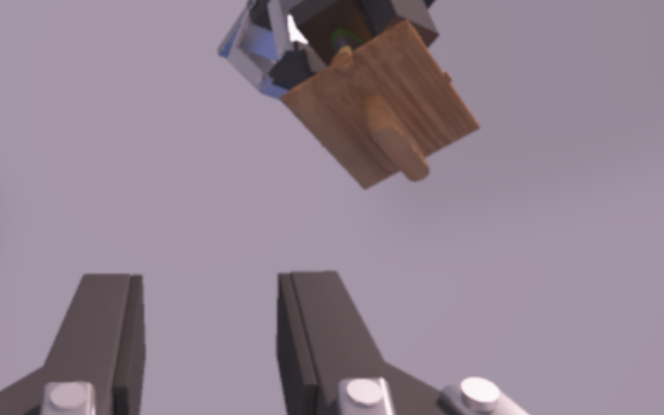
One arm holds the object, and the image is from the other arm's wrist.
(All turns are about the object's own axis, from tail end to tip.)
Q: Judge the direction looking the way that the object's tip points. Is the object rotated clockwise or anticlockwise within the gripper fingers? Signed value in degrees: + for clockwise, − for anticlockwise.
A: -24.2
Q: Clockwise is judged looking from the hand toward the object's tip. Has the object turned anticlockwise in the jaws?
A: yes
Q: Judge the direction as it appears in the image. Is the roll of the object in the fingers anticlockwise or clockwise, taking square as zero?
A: clockwise
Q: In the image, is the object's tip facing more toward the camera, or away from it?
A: toward
